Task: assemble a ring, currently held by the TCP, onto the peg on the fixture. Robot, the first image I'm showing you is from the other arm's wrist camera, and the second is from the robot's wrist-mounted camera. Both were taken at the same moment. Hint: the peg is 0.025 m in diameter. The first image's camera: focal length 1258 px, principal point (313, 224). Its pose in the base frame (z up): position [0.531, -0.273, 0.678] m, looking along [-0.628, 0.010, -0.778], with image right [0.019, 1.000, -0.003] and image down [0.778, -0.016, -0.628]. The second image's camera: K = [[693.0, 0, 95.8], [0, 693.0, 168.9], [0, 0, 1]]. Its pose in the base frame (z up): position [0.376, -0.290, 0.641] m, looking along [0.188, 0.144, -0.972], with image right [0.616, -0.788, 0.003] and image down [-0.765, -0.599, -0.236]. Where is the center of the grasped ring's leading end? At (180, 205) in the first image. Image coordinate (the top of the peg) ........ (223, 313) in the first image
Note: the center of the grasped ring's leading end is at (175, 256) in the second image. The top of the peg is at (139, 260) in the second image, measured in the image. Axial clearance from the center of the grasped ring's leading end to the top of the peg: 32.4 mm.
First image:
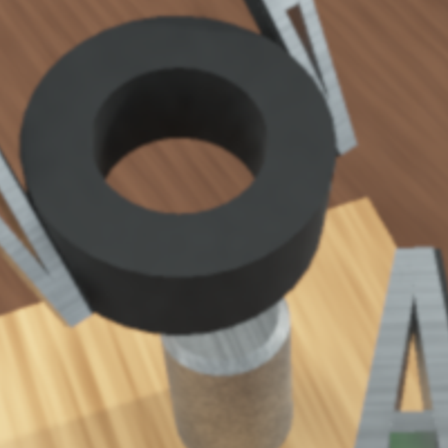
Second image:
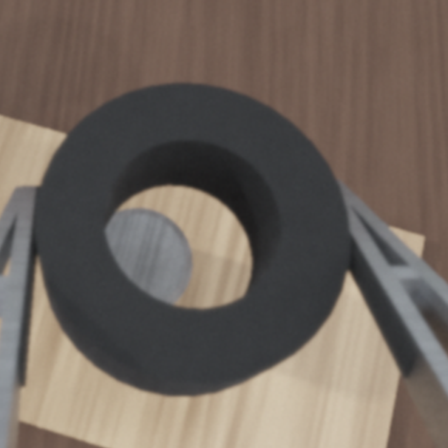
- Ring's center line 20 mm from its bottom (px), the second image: (192, 220)

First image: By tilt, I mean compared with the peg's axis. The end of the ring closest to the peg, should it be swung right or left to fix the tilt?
It should be swung right.

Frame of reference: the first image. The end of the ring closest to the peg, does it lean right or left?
It leans left.

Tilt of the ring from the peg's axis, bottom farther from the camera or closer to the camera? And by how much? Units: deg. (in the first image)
Farther, 9 degrees

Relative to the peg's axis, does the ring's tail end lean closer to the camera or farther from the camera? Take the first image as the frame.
Closer
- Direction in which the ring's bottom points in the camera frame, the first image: [-0.09, 0.51, 0.86]
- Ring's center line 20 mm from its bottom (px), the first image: (179, 138)
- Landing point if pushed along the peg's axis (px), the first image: (195, 316)
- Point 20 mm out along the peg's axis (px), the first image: (217, 248)
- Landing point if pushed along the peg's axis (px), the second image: (159, 272)
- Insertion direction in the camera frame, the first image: [0.00, 0.63, 0.78]
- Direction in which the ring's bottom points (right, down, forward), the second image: [-0.02, 0.39, 0.92]

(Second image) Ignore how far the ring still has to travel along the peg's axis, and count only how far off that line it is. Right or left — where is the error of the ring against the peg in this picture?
Right

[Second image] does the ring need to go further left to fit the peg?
yes
